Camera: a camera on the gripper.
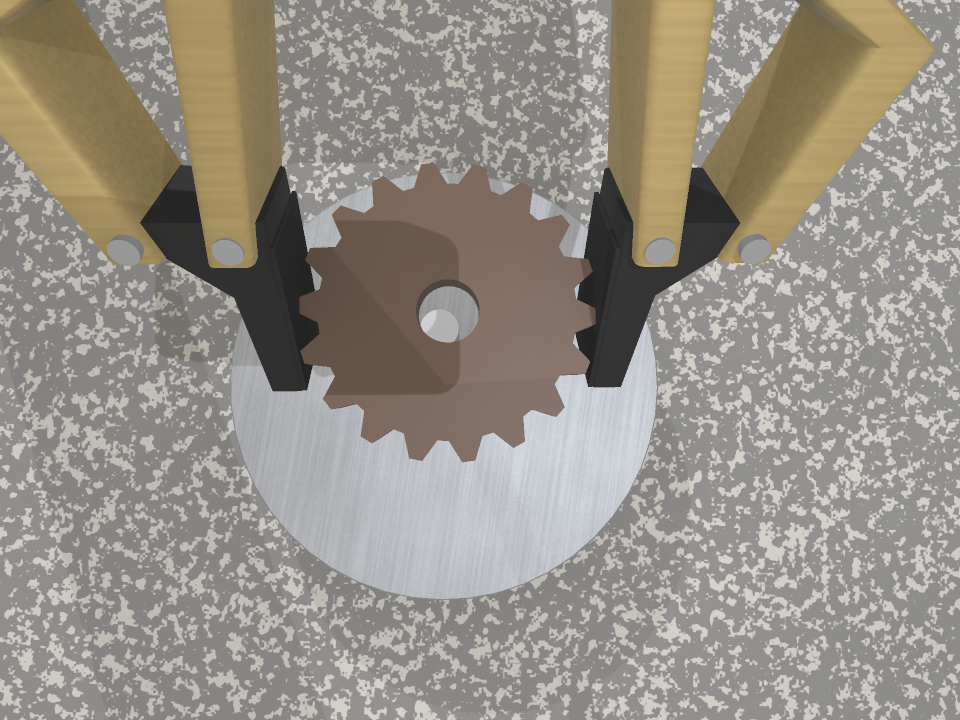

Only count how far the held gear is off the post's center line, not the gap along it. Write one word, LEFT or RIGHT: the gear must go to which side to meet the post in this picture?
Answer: LEFT
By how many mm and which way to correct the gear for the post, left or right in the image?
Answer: 3.1 mm left
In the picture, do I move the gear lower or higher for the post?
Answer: Move it higher in the picture.
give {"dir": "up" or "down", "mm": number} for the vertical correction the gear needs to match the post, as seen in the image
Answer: {"dir": "up", "mm": 1.0}
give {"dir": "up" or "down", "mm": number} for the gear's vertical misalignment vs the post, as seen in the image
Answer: {"dir": "down", "mm": 1.0}
